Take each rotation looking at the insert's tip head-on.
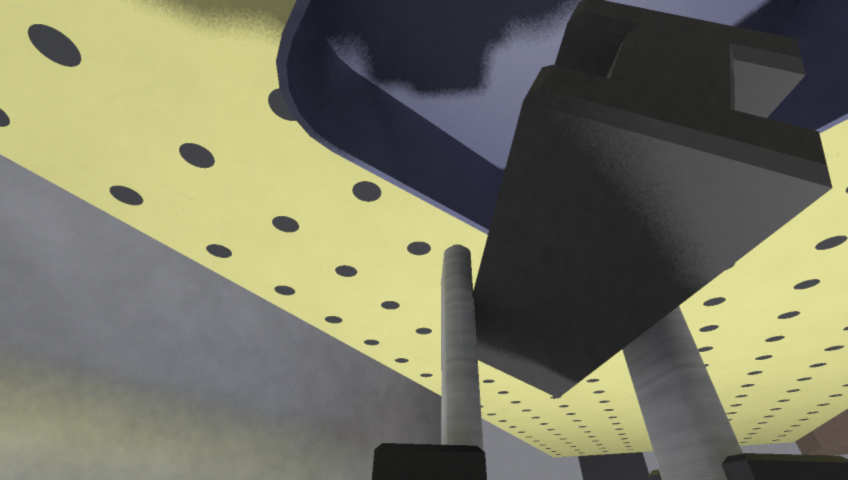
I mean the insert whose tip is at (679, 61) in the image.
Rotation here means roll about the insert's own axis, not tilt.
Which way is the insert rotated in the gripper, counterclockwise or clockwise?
Clockwise
